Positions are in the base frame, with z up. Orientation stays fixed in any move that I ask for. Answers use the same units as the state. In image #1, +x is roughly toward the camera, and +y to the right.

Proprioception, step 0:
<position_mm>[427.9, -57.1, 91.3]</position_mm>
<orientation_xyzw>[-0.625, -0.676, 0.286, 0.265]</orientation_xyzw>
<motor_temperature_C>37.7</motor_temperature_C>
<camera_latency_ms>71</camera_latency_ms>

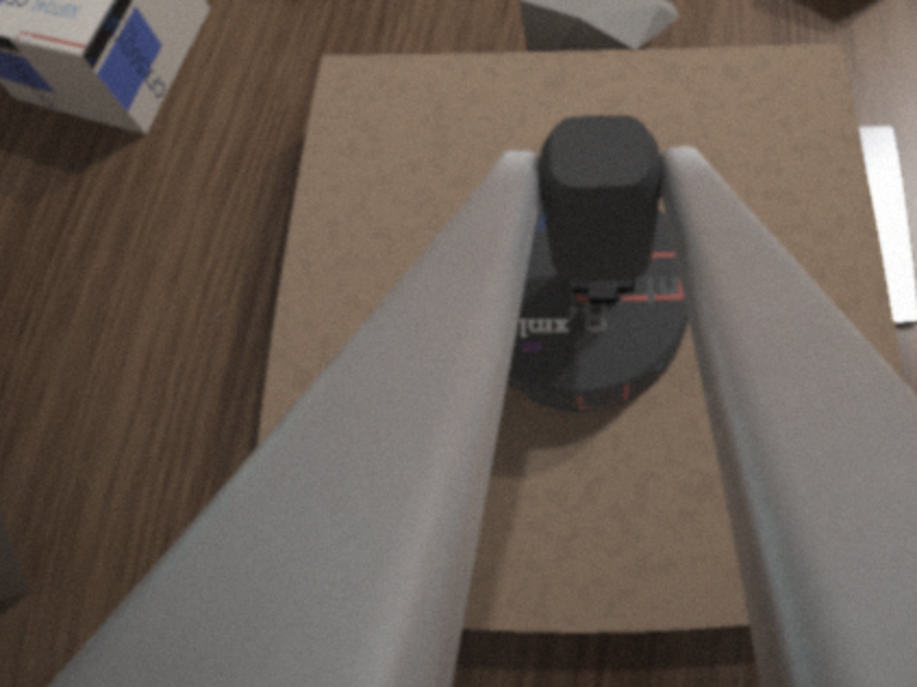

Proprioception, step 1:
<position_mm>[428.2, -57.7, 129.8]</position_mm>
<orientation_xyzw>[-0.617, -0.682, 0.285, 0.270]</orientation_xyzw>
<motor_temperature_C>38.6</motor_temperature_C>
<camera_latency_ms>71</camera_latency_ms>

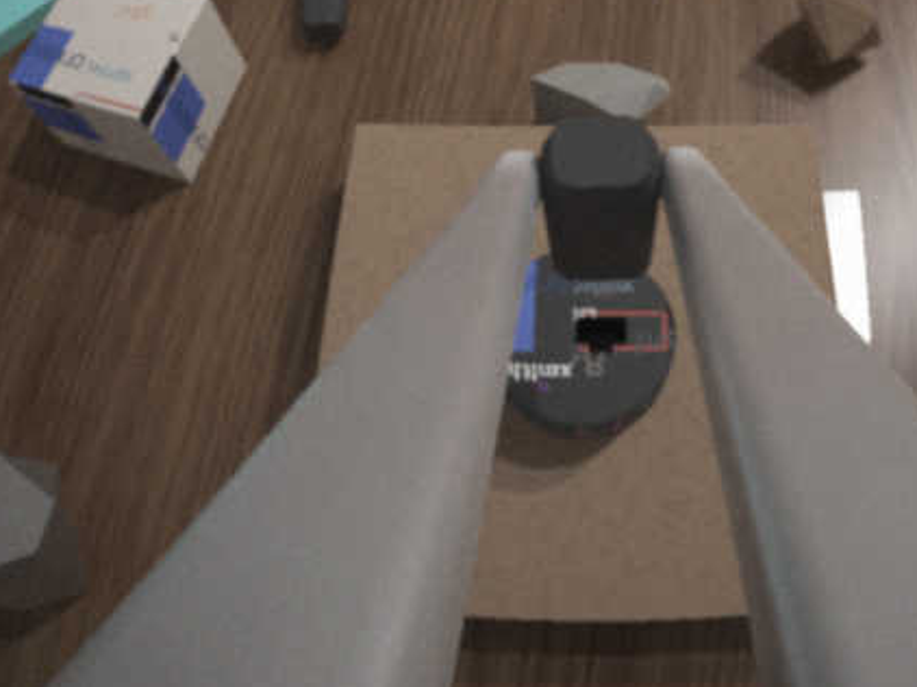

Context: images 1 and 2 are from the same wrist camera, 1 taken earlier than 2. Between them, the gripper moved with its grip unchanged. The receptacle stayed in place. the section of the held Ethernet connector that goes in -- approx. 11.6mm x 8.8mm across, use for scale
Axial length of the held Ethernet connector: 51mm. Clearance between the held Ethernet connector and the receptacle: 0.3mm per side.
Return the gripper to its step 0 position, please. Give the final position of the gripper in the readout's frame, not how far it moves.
[427.9, -57.1, 91.3]

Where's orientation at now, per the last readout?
[-0.617, -0.682, 0.285, 0.270]
